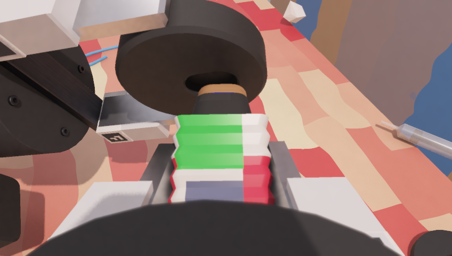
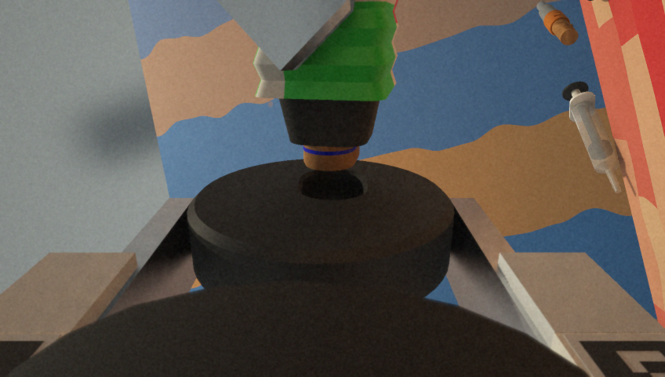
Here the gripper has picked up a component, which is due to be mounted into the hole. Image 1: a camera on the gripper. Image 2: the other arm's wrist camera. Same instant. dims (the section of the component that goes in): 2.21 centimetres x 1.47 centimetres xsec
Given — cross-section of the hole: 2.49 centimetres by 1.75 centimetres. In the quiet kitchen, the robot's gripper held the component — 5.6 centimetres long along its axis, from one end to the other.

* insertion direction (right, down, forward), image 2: [0.00, 0.94, 0.34]
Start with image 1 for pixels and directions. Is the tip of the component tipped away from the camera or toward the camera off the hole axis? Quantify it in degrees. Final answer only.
0°
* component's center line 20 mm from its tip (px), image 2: [332, 90]
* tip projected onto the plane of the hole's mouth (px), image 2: [332, 176]
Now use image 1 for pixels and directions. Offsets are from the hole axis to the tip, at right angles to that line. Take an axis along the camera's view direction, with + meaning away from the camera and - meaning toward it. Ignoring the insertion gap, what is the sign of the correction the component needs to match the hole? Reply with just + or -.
+
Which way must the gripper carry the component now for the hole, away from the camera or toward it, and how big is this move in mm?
Away from the camera, 1.5 mm.
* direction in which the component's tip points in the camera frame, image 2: [0.01, 0.94, 0.35]
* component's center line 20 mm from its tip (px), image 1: [222, 132]
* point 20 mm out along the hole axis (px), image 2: [332, 112]
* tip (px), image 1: [222, 92]
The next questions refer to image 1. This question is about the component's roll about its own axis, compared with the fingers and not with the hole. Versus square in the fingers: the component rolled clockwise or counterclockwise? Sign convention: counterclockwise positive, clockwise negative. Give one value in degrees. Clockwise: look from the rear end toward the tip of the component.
0
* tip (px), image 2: [332, 159]
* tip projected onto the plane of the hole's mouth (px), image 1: [222, 83]
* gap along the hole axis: 5.2 mm
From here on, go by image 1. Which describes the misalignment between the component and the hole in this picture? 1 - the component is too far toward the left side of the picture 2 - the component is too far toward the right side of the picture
2
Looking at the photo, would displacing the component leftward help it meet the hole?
Yes
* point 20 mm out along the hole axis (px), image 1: [210, 122]
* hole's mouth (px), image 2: [332, 182]
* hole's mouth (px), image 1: [211, 85]
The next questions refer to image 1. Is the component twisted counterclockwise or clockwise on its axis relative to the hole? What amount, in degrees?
12° clockwise
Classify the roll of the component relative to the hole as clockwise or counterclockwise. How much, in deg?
12° clockwise
